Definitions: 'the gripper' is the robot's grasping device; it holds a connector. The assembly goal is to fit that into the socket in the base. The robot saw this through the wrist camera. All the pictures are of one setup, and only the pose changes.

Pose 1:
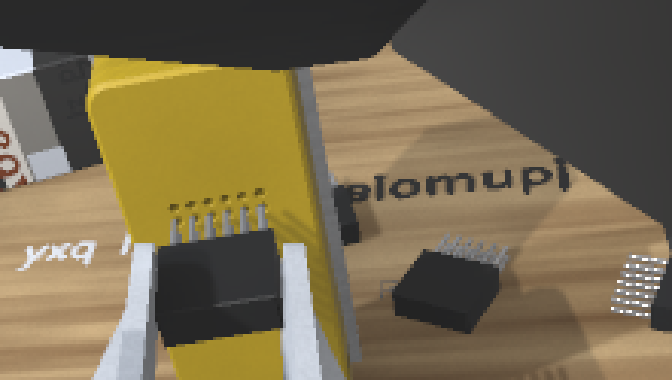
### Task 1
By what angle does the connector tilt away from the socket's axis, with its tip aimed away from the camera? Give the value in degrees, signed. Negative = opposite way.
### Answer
0.0

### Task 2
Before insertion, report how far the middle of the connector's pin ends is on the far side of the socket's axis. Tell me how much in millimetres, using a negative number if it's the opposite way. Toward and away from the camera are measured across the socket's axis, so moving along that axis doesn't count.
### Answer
0
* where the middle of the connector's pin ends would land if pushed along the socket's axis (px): (219, 207)
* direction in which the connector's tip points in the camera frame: [-0.03, -0.67, 0.74]

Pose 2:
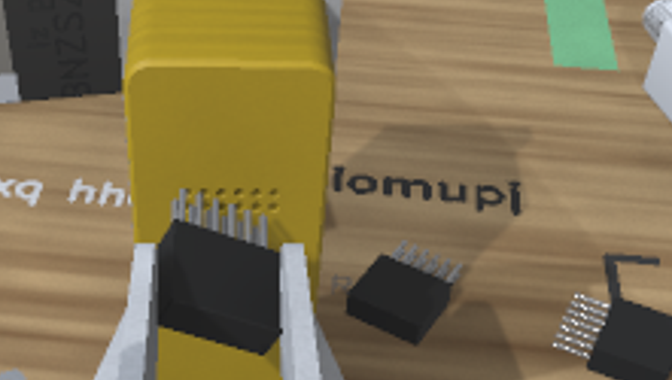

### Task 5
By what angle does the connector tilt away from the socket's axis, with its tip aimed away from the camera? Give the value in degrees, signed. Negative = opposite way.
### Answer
-5.7

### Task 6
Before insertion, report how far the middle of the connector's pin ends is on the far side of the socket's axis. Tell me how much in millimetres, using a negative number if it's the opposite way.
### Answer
0
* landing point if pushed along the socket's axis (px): (220, 198)
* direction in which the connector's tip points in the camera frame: [-0.02, -0.78, 0.62]

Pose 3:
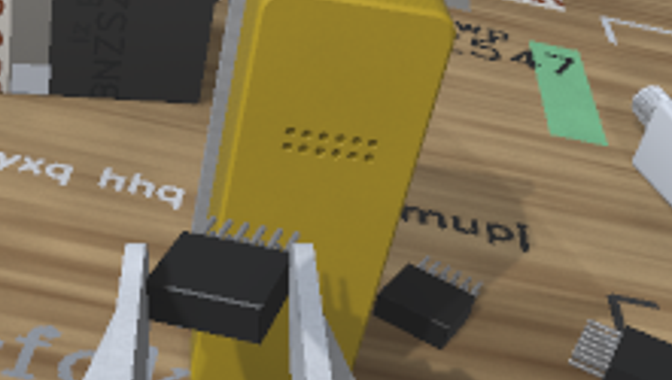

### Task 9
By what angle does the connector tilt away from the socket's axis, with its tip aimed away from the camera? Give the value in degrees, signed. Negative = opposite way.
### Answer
+7.3

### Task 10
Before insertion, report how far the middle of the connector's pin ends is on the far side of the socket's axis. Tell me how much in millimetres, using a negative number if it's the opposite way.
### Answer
+6
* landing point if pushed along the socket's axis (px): (251, 186)
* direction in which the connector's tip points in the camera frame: [0.31, -0.54, 0.79]

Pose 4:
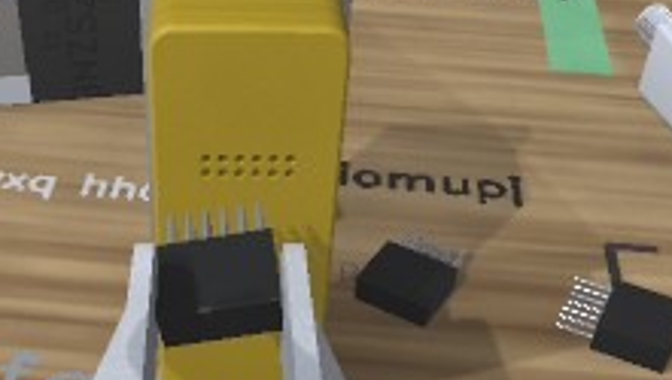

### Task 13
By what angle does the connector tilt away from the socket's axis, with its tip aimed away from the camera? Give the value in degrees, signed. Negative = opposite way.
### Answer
-0.9

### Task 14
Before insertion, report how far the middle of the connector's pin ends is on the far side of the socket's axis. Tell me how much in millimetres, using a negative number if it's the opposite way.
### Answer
+2
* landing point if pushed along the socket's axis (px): (215, 175)
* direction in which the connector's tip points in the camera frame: [-0.05, -0.70, 0.71]

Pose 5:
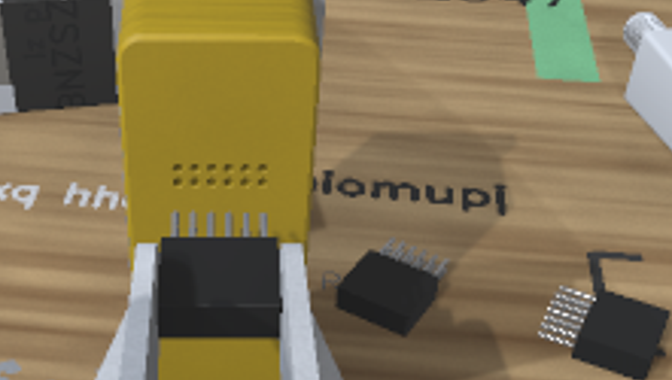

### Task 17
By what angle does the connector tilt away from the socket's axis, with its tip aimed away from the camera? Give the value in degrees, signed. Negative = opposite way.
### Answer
+1.1

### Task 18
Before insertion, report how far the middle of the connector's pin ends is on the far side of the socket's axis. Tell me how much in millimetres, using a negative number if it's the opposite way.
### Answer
+2
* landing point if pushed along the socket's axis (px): (219, 184)
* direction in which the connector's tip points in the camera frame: [-0.03, -0.67, 0.74]

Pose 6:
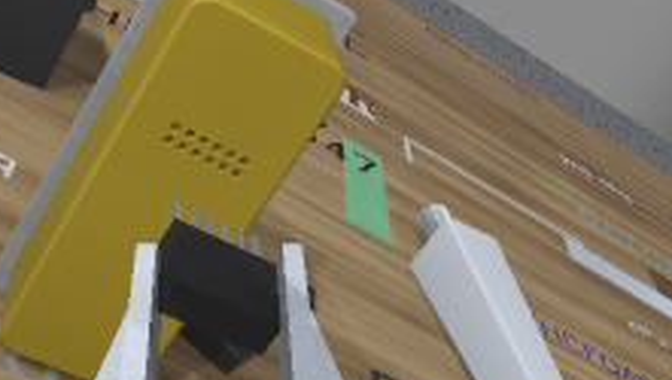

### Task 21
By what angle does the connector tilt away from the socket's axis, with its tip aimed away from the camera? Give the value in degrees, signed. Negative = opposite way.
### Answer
-0.2

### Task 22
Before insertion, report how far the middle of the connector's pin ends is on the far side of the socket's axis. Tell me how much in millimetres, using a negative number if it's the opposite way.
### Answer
0
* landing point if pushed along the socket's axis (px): (206, 150)
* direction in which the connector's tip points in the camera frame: [-0.08, -0.61, 0.79]

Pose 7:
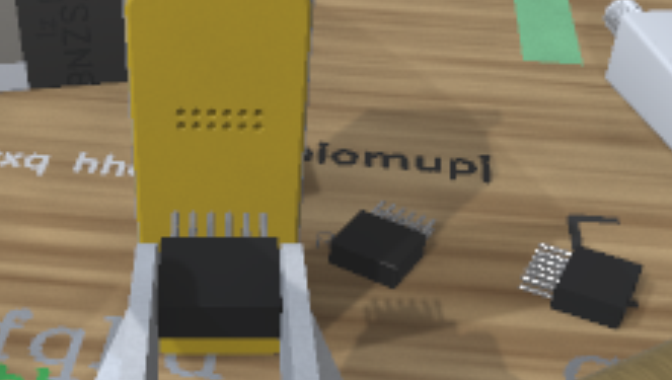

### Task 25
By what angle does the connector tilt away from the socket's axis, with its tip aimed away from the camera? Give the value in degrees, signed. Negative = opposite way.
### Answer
0.0

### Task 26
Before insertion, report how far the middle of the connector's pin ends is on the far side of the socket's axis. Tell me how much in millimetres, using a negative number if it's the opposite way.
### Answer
0
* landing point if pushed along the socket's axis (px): (219, 120)
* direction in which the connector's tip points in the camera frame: [-0.03, -0.67, 0.74]

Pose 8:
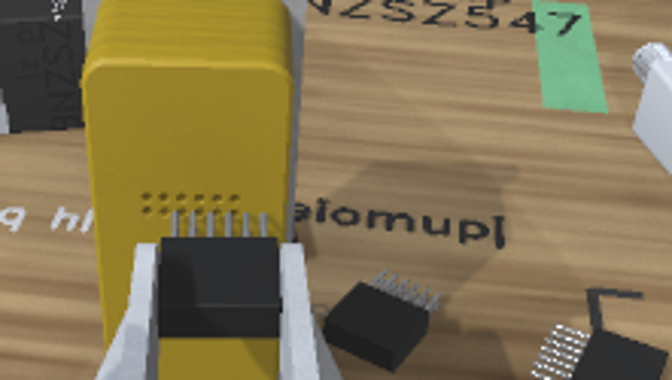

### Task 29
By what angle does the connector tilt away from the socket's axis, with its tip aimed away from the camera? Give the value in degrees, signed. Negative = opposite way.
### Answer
+0.2

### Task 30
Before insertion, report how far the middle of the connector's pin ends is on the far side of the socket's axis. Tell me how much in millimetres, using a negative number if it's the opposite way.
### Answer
+2
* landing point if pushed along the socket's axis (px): (219, 216)
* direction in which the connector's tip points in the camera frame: [-0.03, -0.67, 0.74]
